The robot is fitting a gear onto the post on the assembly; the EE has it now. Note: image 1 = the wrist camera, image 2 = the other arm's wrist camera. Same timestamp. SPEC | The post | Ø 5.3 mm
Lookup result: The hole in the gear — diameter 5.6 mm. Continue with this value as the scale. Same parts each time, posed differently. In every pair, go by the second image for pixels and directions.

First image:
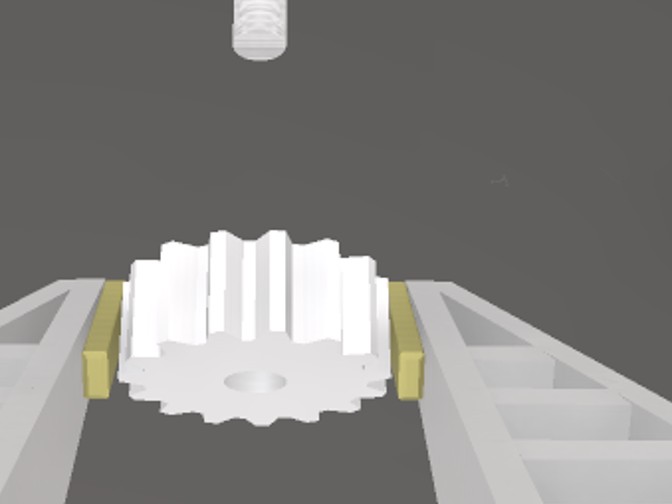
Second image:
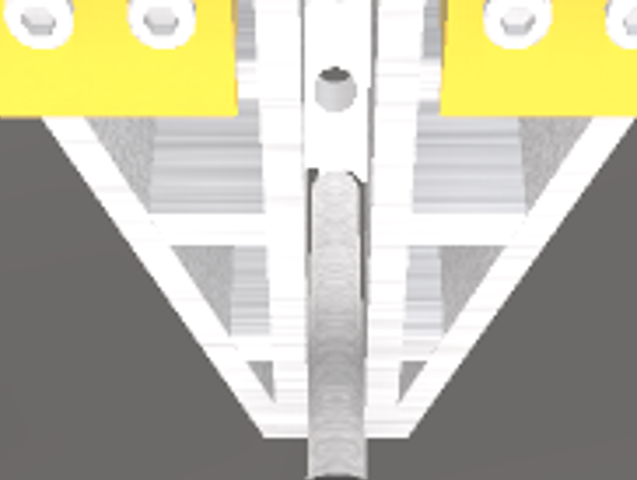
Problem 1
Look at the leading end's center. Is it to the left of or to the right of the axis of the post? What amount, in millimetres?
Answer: 0 mm
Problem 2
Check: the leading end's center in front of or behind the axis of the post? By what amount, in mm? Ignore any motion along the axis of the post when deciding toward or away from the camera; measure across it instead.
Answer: 0 mm
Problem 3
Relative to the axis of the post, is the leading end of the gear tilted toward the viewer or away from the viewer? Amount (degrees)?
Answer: 0°
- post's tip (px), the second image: (335, 193)

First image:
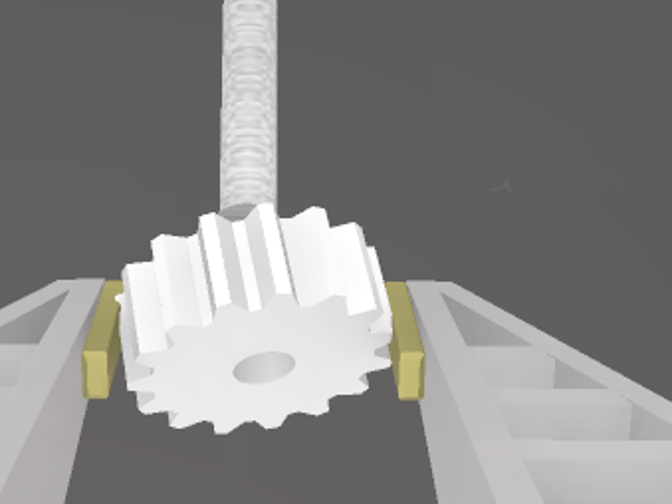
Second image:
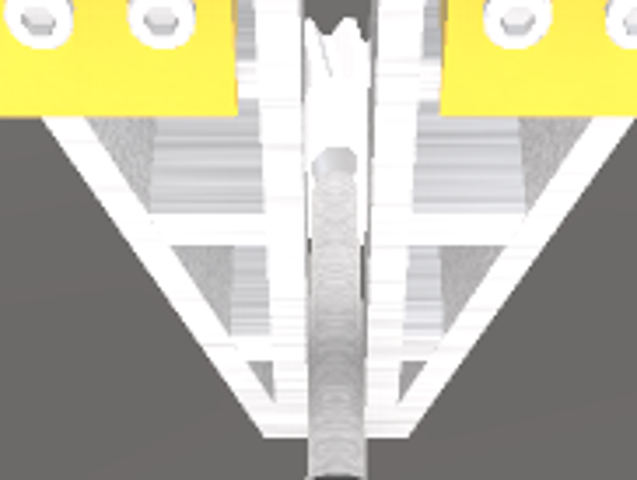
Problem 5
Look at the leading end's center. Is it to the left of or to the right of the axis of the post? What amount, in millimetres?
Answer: 0 mm
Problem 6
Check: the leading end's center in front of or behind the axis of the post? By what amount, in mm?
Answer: 0 mm
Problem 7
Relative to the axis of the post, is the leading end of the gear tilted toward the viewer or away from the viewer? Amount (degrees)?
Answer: 13° away
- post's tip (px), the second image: (335, 193)

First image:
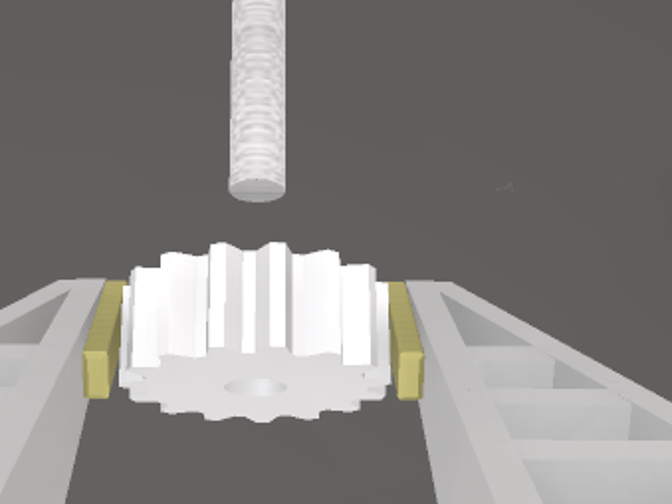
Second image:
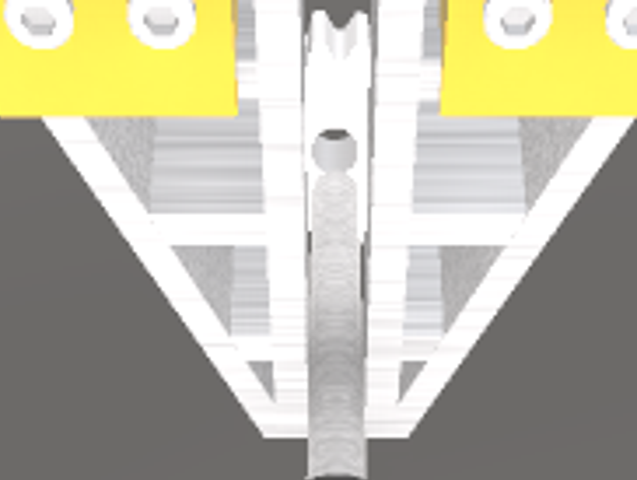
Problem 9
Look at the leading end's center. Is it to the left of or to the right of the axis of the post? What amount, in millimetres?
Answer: 0 mm
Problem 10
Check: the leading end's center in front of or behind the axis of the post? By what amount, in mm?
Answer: 0 mm
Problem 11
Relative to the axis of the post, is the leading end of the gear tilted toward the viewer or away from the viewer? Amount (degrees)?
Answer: 0°
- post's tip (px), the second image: (335, 193)

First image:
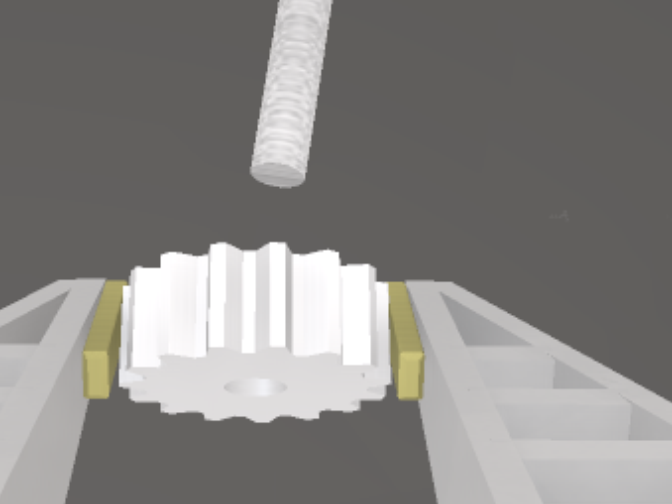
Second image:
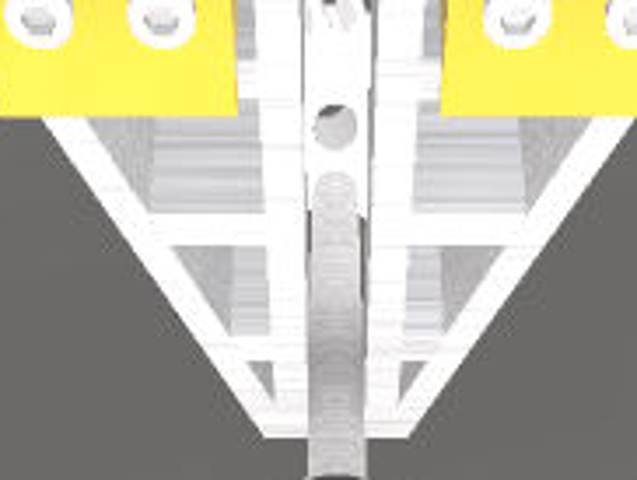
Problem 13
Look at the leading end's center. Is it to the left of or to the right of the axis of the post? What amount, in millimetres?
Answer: 0 mm
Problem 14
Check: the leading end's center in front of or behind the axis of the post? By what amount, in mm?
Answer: 2 mm in front
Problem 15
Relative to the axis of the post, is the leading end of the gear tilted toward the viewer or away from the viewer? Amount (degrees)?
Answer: 0°
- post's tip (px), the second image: (335, 193)
